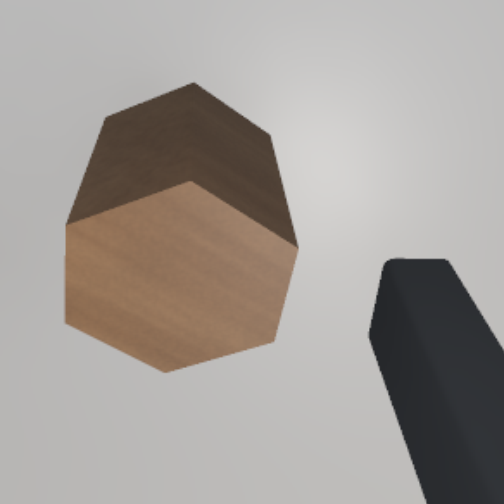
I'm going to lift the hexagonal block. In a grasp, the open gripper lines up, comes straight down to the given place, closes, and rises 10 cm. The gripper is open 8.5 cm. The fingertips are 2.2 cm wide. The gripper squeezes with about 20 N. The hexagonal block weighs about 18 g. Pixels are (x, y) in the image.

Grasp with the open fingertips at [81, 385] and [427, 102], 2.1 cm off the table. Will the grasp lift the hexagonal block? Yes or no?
Yes
